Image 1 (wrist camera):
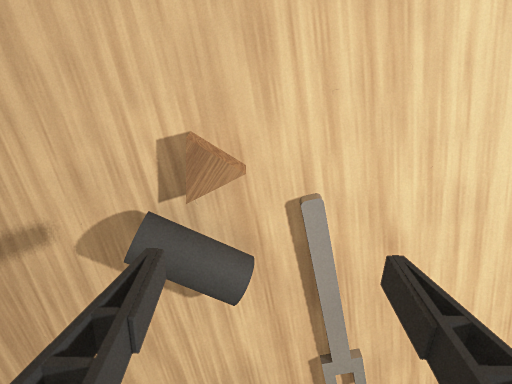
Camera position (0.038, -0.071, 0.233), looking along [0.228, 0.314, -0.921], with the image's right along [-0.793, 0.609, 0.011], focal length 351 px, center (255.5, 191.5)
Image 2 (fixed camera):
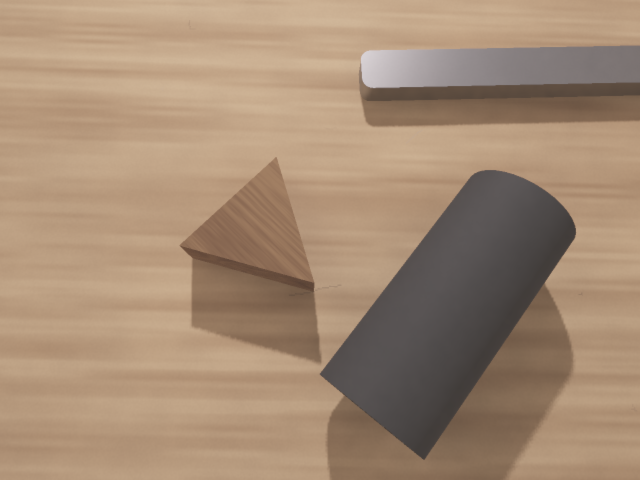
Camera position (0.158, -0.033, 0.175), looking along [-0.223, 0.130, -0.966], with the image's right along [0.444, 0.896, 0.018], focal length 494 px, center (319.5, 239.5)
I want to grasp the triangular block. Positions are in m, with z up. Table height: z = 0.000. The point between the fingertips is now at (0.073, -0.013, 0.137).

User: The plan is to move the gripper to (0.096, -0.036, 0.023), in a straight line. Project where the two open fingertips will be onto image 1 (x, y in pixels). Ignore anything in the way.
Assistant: (155, 151) and (270, 155)

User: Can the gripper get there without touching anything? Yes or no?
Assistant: Yes

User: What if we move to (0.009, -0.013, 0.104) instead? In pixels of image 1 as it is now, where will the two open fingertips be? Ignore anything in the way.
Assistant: (313, 121) and (502, 128)

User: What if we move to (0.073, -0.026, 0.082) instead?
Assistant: (173, 175) and (328, 180)
